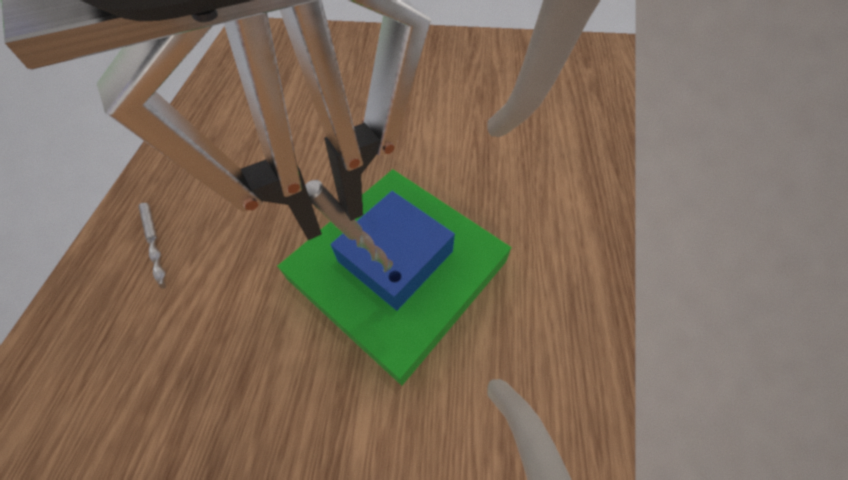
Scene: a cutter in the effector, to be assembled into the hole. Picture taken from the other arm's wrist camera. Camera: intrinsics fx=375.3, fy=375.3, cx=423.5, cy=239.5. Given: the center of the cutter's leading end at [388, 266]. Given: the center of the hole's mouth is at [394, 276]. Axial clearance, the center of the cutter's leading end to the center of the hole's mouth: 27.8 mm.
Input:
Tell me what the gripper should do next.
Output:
Tilt the cutter's back end 14 degrees right and 6 degrees away from the camera, pivoting on its leading end. Shift the cutter 3 mm right and 6 mm away from the camera. Then slide it straight in.
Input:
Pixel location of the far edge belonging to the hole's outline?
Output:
[393, 270]
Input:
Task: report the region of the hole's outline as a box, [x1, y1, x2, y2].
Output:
[388, 270, 401, 282]
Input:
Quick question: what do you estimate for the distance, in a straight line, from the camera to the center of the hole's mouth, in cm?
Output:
27.3 cm
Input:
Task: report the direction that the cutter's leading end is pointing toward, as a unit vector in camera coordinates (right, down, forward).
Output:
[0.23, 0.38, 0.89]
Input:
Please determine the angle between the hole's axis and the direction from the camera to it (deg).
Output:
27 degrees
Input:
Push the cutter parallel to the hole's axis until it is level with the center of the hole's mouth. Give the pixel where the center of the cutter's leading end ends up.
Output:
[391, 285]
